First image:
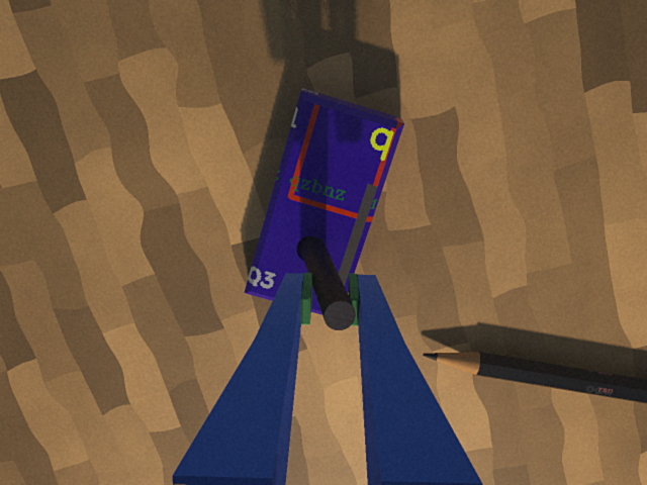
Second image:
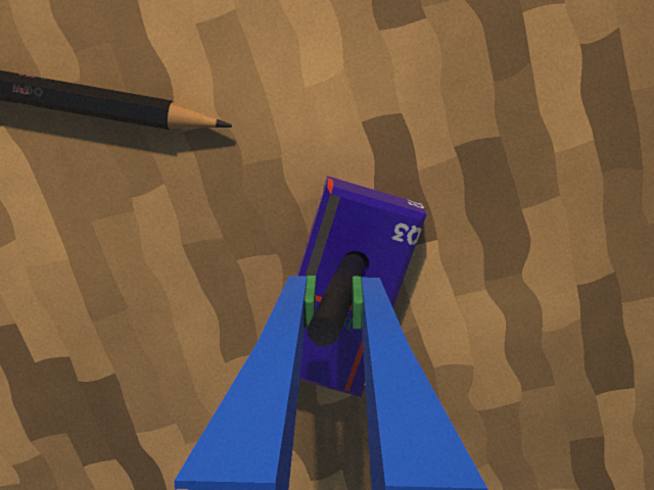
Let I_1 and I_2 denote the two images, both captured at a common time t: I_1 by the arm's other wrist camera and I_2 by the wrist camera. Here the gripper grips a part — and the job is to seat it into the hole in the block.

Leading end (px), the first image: (313, 249)
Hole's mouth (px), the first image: (310, 249)
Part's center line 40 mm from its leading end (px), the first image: (335, 305)
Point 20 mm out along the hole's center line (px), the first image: (307, 273)
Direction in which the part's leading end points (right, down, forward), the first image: [-0.13, -0.33, 0.94]
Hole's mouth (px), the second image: (355, 264)
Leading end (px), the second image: (352, 266)
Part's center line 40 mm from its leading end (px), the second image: (327, 321)
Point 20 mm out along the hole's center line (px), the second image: (357, 289)
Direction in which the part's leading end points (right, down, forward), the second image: [0.18, -0.30, 0.94]
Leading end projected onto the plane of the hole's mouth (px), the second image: (352, 265)
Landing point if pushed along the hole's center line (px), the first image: (313, 248)
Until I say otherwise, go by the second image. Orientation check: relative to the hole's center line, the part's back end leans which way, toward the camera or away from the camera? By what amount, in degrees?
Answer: Toward, 1°
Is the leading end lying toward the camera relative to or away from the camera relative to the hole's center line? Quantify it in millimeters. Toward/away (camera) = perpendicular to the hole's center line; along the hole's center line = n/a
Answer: Away, 0.3 mm
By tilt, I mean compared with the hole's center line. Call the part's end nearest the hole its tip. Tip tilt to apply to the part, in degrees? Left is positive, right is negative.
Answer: +9°
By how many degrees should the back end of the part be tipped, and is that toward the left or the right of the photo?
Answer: 9°, toward the right.
